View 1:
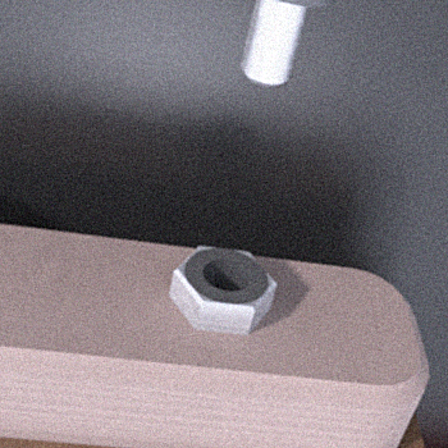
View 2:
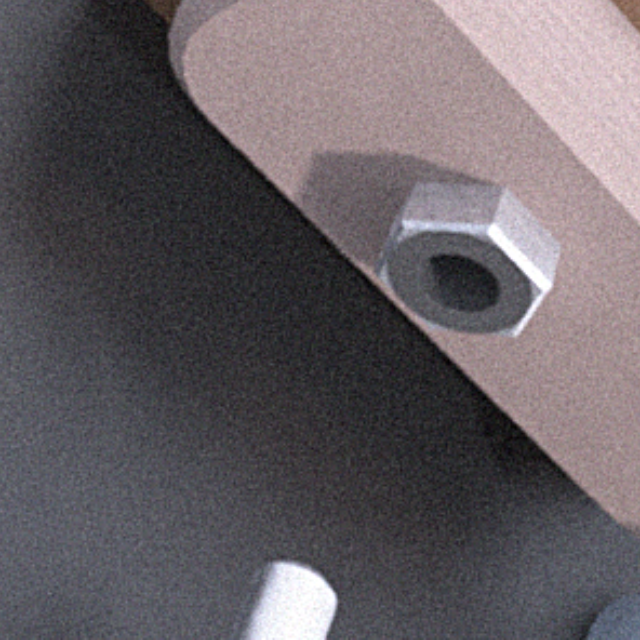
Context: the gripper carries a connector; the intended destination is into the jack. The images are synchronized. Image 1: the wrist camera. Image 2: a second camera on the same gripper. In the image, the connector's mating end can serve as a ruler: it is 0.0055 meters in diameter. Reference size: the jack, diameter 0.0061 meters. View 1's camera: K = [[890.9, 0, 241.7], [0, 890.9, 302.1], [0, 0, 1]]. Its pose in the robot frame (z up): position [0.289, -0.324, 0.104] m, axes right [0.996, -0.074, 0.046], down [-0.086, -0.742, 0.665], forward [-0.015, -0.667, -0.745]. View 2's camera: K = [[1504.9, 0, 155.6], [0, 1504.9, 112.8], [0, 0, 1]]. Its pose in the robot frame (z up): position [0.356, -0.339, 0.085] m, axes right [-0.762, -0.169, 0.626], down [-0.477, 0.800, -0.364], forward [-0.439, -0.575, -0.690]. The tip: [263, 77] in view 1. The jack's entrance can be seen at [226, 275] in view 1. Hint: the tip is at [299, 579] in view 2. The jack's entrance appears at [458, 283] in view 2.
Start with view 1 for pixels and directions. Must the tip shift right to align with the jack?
yes
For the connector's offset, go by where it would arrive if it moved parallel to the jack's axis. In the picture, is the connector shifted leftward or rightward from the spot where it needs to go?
It's shifted leftward.
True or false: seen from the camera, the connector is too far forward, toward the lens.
False
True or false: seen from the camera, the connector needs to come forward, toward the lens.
True
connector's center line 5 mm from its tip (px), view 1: [273, 36]
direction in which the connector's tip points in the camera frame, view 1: [-0.21, 0.74, 0.64]
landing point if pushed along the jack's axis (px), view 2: [395, 307]
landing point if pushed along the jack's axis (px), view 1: [224, 244]
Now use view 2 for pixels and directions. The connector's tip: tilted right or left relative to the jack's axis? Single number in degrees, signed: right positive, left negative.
0.8
